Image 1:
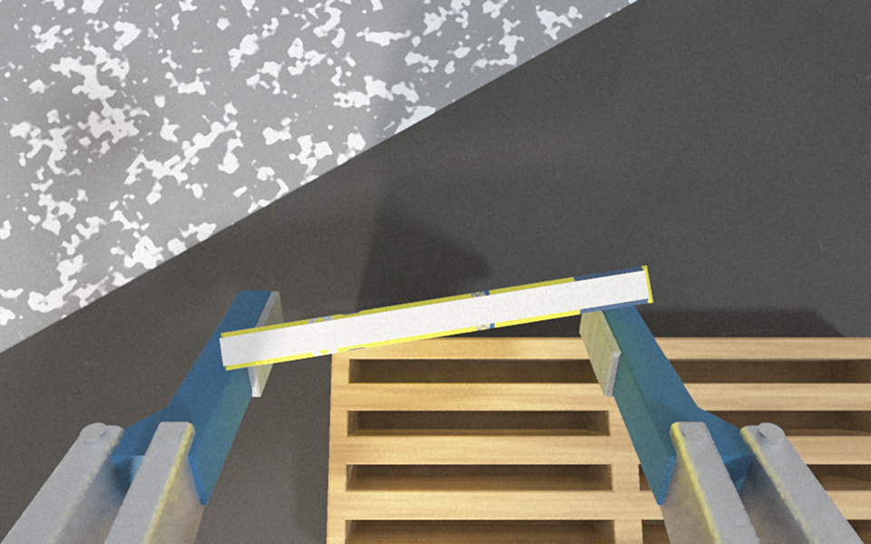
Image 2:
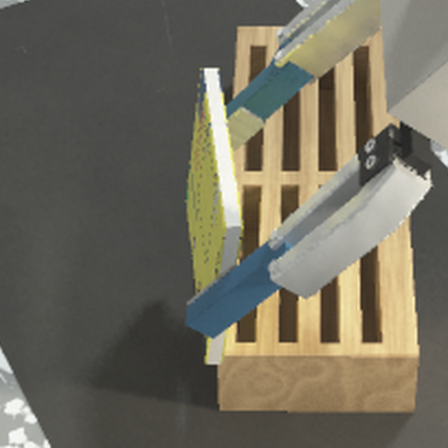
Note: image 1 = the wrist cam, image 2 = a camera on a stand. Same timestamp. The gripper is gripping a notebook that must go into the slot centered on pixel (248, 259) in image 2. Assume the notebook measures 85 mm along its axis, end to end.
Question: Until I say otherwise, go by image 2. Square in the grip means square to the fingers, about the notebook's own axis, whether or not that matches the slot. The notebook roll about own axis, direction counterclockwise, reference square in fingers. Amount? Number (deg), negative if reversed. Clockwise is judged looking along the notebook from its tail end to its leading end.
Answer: 9

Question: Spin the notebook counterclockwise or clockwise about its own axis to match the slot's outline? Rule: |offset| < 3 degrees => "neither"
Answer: clockwise

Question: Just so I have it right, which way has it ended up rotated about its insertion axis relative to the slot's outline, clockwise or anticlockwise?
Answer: Anticlockwise

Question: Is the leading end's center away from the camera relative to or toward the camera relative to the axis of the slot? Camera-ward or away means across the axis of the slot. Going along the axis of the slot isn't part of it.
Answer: toward

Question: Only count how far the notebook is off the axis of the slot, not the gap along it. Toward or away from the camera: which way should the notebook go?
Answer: Away from the camera

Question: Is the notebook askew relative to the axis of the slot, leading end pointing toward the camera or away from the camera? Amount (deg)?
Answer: 1 degree away

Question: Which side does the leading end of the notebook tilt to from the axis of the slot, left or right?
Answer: left

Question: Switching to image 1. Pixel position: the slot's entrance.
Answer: [477, 370]

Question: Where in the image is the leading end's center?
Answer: [436, 314]

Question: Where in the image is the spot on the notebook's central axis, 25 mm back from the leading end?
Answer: [436, 315]

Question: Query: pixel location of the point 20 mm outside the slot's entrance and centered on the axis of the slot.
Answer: [482, 369]

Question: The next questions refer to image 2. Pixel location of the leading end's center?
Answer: [203, 279]

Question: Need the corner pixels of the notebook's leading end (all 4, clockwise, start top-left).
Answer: [187, 203], [200, 202], [220, 363], [206, 363]

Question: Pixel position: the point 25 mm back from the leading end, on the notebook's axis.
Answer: [208, 240]

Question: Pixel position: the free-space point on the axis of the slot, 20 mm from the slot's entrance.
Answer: [248, 228]

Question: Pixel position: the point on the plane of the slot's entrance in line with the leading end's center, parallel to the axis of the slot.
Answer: [203, 284]

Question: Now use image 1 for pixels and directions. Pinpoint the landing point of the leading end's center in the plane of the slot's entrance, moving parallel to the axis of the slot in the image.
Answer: [436, 315]
